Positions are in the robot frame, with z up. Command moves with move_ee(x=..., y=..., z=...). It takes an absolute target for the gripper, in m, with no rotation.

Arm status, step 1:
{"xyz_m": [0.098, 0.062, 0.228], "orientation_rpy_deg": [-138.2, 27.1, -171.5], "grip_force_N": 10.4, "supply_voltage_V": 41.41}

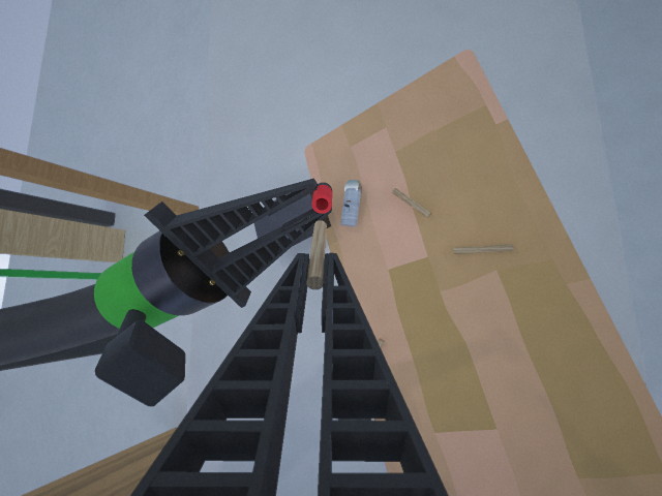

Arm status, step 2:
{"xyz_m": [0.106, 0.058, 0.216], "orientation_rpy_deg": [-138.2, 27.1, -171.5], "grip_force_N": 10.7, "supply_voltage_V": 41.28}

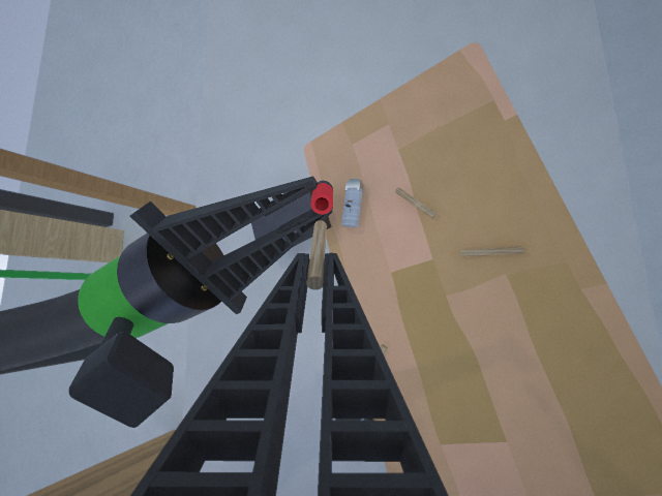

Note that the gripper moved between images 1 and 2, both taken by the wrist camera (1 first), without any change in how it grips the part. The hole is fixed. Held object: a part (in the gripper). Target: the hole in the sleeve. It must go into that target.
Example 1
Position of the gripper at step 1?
[0.098, 0.062, 0.228]
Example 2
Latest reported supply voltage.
41.28 V
